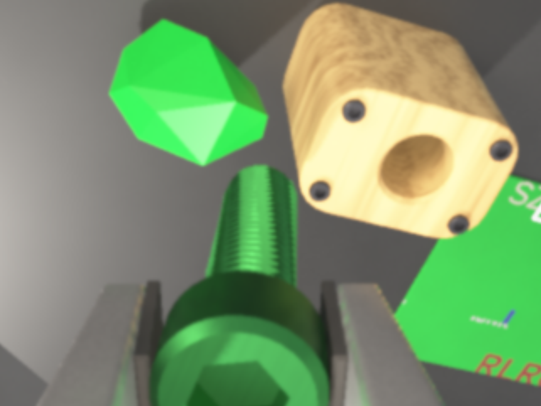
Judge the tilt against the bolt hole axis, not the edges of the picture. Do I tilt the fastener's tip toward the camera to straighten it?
Yes.
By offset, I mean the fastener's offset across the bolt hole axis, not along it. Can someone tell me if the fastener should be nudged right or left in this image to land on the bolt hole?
It should be nudged right.
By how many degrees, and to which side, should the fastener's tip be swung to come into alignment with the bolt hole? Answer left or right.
2 degrees, left
